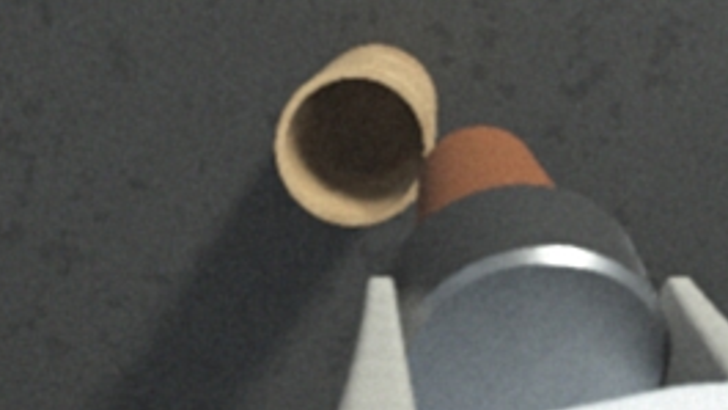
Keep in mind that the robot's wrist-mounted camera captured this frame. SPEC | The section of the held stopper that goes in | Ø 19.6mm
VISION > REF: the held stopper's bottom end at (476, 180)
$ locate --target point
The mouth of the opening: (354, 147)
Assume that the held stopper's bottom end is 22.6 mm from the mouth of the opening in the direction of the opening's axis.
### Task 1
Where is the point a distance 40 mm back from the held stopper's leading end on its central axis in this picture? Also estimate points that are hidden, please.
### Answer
(532, 369)

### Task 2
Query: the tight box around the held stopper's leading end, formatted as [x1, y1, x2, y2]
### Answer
[417, 127, 534, 231]

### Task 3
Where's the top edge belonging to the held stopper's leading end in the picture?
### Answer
(481, 127)

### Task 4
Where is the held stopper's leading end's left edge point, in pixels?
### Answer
(417, 182)

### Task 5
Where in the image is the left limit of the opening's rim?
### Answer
(284, 146)

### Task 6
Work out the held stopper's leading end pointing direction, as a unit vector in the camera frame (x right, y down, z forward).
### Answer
[0.00, -0.52, 0.85]

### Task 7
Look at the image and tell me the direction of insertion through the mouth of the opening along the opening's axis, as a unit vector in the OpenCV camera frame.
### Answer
[0.13, -0.23, 0.96]

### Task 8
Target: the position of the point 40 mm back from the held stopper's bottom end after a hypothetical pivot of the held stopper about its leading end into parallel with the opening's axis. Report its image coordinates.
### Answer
(486, 249)

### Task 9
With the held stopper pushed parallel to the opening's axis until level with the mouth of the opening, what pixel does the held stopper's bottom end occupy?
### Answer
(472, 155)

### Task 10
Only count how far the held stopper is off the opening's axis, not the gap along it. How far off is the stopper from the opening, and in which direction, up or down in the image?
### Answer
0.8 mm down

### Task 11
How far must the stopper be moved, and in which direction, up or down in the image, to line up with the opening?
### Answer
0.8 mm up

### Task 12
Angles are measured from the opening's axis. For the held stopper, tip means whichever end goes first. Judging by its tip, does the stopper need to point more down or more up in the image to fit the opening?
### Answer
down

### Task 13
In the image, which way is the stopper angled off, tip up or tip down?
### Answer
Tip up

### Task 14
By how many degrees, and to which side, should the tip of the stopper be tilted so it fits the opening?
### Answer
7° to the right

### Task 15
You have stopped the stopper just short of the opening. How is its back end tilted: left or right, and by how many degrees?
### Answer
Right, 7°
